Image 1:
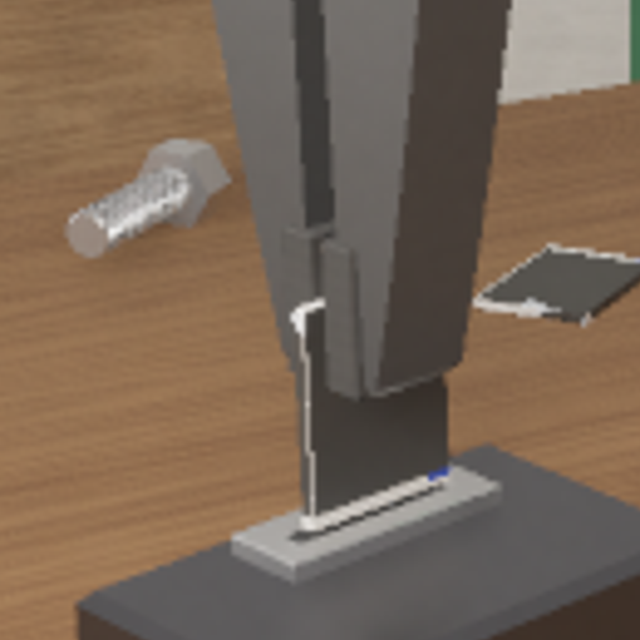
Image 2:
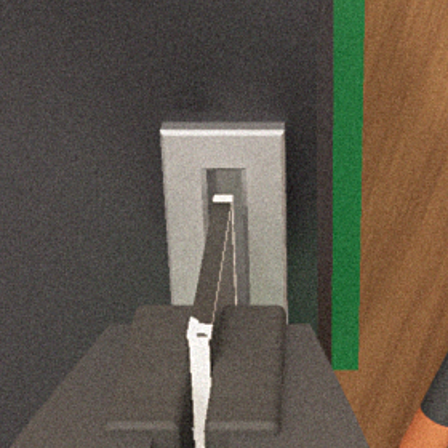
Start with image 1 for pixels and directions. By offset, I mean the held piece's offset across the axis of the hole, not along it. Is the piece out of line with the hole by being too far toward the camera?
No
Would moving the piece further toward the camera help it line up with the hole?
Yes
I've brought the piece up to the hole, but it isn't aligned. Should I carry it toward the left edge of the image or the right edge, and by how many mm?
The left edge, 1 mm
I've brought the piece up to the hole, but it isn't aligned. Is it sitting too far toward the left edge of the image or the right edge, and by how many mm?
The right edge, 1 mm
